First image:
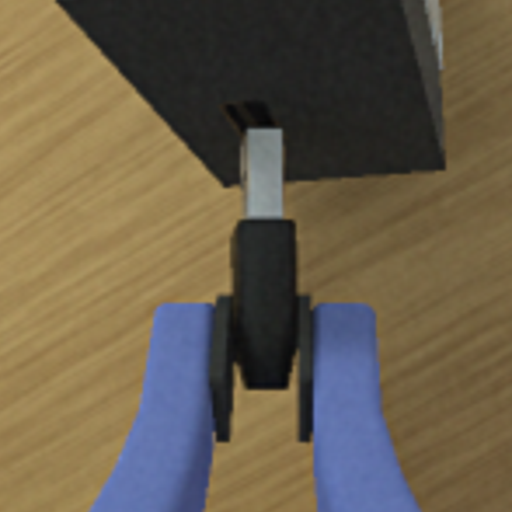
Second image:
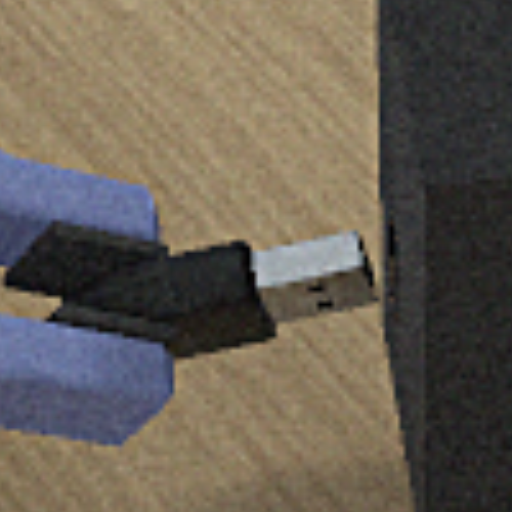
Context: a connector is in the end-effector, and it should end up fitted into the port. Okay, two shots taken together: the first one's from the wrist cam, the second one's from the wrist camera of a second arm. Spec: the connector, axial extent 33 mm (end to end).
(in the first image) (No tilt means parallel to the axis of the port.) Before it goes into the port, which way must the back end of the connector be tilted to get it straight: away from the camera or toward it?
The back end must be tilted 10° toward the camera.
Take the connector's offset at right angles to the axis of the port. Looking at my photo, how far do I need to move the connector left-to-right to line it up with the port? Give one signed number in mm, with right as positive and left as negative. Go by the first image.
-0.9 mm
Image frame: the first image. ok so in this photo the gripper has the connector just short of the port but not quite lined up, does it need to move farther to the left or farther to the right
farther to the left
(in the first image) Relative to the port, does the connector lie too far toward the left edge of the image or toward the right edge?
It lies too far toward the right edge.
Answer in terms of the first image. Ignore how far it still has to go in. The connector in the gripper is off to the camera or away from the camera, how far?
To the camera, 2.0 mm.
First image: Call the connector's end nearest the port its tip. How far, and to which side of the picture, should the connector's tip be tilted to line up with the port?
2° to the right
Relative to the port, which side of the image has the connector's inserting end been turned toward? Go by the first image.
Left
